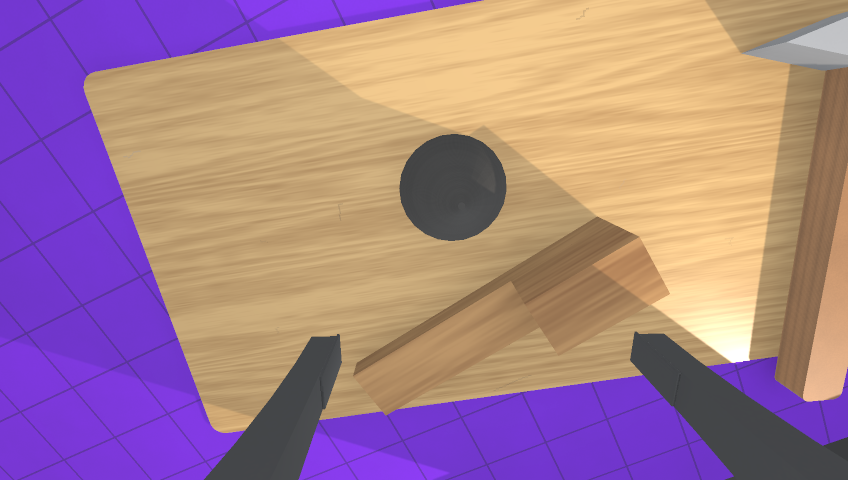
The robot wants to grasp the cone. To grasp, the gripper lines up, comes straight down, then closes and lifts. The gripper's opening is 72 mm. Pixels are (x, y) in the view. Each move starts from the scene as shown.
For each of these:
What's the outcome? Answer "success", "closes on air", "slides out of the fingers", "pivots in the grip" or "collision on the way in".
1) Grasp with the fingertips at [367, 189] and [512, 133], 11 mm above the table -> slides out of the fingers
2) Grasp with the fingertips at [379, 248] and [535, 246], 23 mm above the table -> closes on air
